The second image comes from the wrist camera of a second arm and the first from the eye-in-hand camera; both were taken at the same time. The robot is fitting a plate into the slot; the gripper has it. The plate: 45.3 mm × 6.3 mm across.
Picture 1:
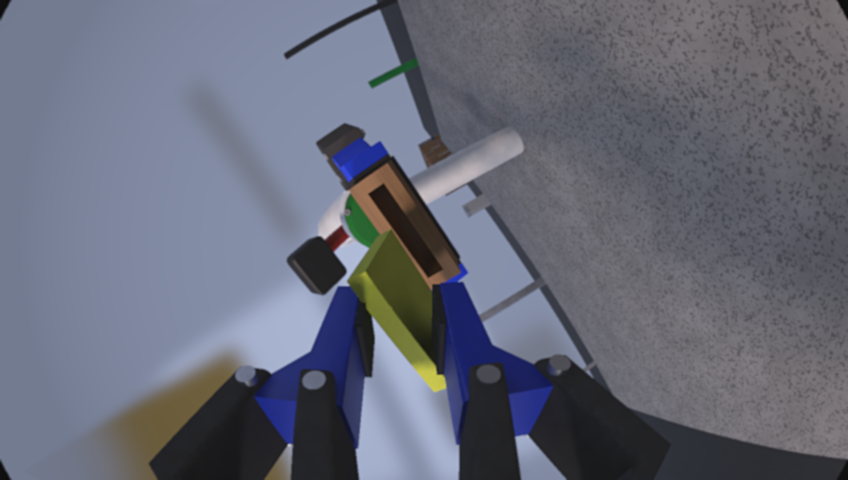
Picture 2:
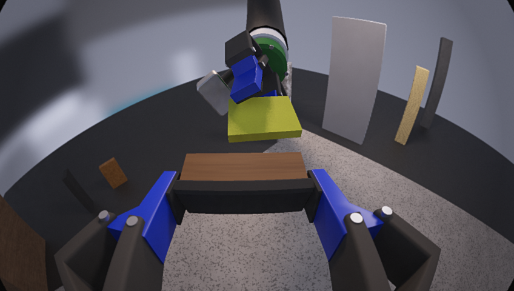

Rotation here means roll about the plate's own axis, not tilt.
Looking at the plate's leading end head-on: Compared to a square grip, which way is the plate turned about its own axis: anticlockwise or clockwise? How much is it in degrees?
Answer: clockwise, 30°
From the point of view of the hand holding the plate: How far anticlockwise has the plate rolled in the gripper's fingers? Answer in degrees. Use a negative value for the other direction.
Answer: 30
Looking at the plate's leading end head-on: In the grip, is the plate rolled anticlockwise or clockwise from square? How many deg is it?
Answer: clockwise, 30°
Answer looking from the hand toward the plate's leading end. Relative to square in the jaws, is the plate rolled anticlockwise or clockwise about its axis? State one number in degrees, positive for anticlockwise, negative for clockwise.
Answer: 30
